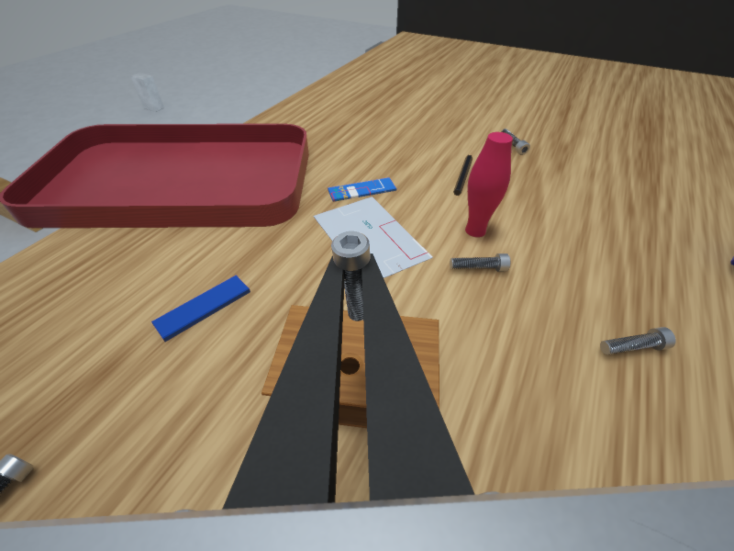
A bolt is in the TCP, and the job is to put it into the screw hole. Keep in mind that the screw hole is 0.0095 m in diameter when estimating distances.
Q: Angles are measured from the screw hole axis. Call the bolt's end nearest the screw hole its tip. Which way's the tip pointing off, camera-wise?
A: Away from the camera.
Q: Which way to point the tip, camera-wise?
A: Toward the camera.
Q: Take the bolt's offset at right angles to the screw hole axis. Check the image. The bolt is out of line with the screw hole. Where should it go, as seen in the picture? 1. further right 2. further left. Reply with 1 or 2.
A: 2
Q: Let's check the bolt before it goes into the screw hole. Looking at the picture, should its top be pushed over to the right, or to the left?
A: Right
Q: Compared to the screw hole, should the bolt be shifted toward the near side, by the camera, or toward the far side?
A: Toward the far side, 2.1 mm.
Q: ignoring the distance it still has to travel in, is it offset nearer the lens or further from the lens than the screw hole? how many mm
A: nearer the lens, 2.1 mm
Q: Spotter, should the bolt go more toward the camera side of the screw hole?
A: No
